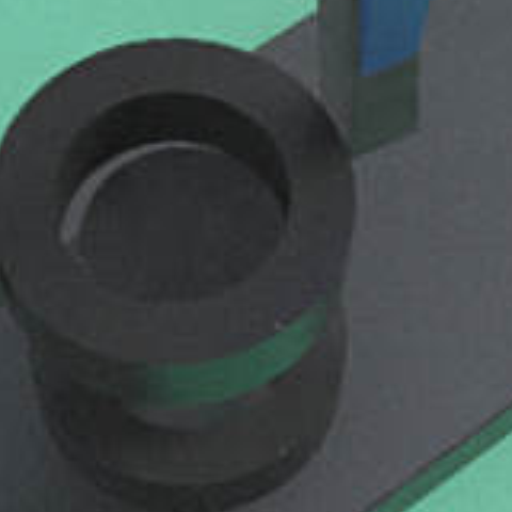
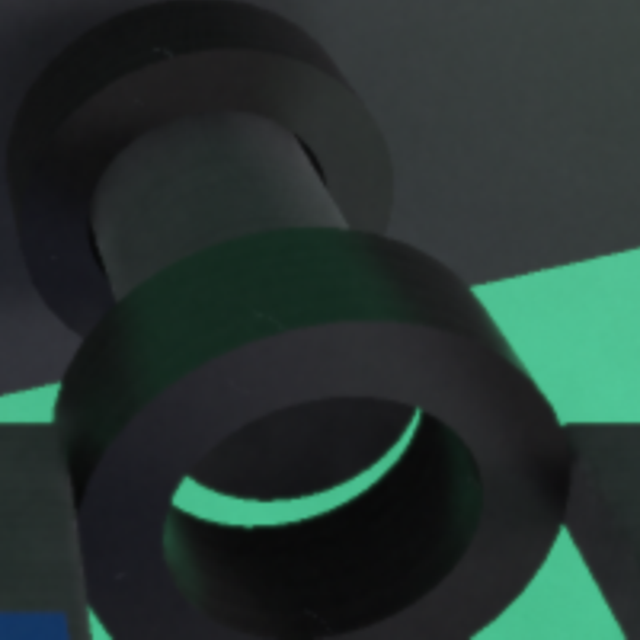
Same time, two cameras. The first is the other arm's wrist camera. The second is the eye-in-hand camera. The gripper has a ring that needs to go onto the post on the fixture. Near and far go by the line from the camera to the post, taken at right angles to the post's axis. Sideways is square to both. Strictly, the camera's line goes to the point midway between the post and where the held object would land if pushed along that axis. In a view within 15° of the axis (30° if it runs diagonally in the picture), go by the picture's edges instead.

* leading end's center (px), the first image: (174, 242)
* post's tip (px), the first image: (184, 238)
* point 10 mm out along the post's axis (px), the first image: (182, 196)
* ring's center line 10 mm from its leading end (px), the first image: (172, 199)
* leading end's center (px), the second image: (277, 414)
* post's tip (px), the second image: (289, 398)
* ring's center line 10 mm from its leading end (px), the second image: (318, 510)
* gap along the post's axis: 1 mm
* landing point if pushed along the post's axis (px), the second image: (272, 404)
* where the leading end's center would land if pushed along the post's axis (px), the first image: (174, 247)
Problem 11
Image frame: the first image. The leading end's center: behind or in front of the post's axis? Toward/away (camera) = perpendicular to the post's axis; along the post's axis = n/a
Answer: in front
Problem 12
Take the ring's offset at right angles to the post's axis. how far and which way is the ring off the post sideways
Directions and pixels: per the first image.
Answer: 1 mm left
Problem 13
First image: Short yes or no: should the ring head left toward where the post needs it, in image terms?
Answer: No
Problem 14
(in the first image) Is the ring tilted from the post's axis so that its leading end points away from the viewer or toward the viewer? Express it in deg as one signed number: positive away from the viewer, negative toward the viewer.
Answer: +0.1
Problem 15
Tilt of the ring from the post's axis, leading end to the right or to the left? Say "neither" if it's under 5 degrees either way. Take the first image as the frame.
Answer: neither
